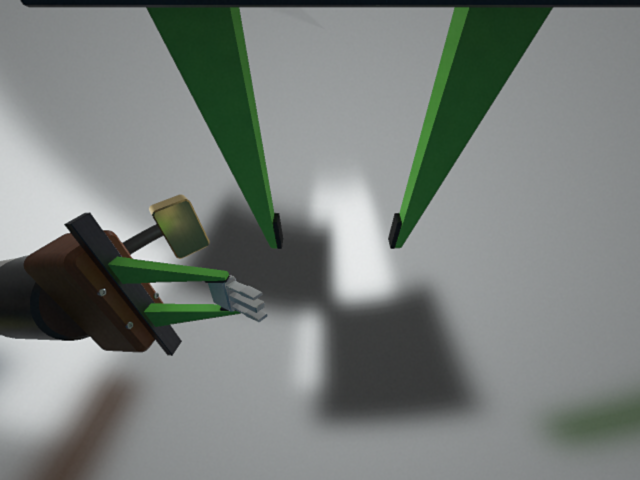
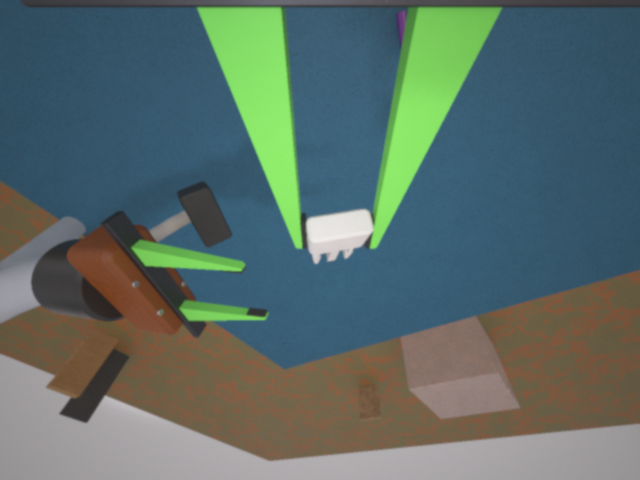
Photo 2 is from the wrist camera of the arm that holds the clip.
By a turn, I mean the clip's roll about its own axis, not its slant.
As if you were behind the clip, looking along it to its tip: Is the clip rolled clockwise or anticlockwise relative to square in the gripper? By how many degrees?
Anticlockwise, 11°

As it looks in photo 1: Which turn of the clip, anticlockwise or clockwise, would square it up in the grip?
Anticlockwise

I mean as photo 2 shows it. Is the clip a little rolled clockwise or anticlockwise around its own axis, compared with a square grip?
Anticlockwise

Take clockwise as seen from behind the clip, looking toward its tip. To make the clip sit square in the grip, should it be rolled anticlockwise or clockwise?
Clockwise
